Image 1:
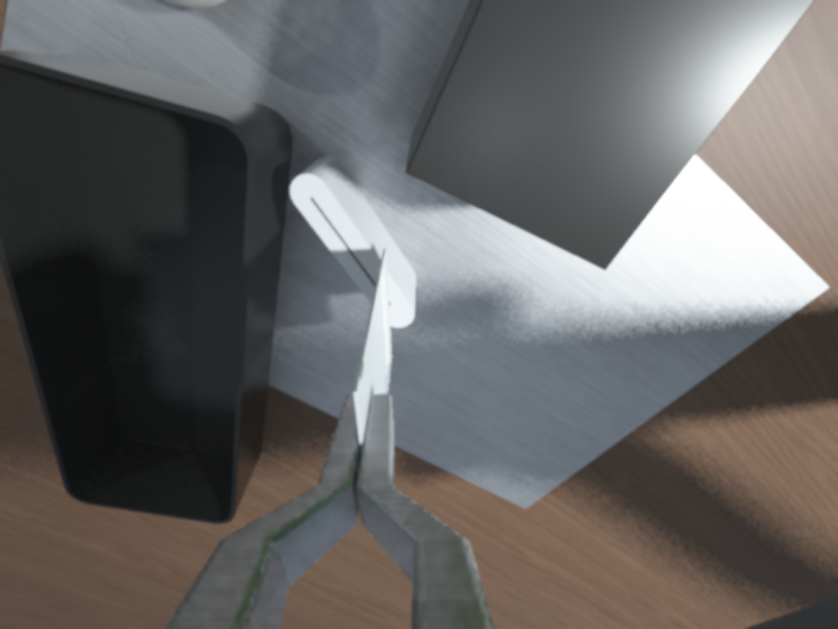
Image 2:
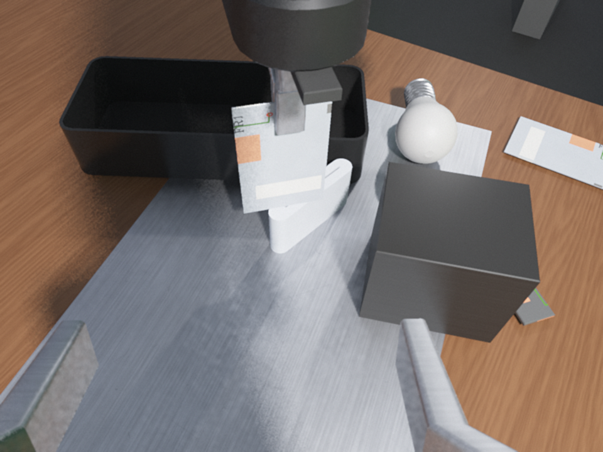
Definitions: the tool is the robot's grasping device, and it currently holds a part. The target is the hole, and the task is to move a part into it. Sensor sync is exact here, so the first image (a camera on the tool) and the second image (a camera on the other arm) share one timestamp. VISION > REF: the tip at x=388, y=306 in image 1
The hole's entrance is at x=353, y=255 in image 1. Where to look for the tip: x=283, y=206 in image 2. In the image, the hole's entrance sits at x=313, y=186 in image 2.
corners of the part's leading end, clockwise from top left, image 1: x=383, y=251, x=386, y=251, x=391, y=354, x=389, y=354
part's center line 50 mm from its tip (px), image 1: x=377, y=381
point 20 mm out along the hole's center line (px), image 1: x=345, y=276
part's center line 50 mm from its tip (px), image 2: x=283, y=151
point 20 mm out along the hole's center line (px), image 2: x=314, y=165
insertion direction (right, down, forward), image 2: [-0.02, 0.61, 0.79]
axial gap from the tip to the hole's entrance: 0.1 mm
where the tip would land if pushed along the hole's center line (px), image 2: x=283, y=206
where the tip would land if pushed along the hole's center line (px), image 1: x=388, y=306
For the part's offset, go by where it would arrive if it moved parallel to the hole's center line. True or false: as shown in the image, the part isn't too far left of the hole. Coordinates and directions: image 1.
True
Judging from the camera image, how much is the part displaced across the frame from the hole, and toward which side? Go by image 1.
19.2 mm toward the right
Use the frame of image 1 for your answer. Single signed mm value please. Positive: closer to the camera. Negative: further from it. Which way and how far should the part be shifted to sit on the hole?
19.3
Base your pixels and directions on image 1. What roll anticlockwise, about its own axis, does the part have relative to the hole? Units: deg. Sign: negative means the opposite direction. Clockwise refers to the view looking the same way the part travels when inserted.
-31
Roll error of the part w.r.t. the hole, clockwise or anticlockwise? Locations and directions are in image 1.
clockwise
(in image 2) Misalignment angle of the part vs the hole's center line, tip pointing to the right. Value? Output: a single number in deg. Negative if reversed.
0
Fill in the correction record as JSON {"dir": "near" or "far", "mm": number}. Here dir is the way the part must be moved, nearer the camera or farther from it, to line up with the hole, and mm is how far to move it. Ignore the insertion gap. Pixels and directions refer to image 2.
{"dir": "far", "mm": 18.8}
